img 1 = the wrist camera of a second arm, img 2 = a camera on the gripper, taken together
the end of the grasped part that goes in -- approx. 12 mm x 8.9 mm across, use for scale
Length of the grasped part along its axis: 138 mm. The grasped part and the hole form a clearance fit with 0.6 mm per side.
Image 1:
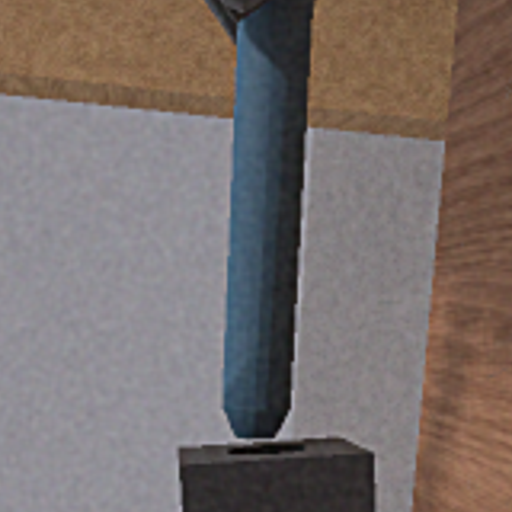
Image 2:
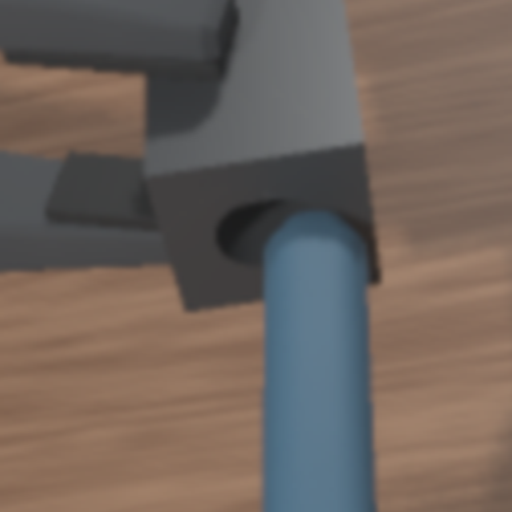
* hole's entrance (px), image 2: (269, 233)
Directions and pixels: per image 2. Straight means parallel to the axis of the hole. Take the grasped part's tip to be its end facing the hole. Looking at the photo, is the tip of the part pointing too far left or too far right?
It's pointing too far right.
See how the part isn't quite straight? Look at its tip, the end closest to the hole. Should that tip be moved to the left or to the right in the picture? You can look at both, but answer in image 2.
Left
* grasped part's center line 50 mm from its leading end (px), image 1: (275, 26)
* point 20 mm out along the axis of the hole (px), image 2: (278, 354)
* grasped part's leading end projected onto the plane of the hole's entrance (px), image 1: (255, 446)
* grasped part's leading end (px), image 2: (315, 227)
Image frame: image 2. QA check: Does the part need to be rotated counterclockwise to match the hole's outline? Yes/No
Yes
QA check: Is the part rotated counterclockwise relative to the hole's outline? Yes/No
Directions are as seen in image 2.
No
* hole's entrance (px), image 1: (267, 449)
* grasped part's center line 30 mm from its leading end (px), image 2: (318, 438)
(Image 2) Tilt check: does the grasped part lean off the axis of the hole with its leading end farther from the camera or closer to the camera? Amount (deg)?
closer, 6.3°
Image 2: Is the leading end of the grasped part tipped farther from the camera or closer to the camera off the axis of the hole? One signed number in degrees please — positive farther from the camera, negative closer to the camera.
-6.3
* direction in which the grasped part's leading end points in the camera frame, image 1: [-0.06, 0.98, 0.21]
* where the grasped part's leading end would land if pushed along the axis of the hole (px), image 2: (314, 219)
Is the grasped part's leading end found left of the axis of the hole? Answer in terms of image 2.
no
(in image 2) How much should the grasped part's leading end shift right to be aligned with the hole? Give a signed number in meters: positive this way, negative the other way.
-0.006
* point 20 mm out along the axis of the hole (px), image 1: (257, 287)
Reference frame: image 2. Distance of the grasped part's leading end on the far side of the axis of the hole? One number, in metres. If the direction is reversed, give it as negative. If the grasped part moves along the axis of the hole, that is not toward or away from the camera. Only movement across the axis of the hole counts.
-0.001
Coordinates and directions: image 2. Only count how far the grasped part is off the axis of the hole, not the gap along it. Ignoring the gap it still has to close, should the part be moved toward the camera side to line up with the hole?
No
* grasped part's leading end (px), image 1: (255, 436)
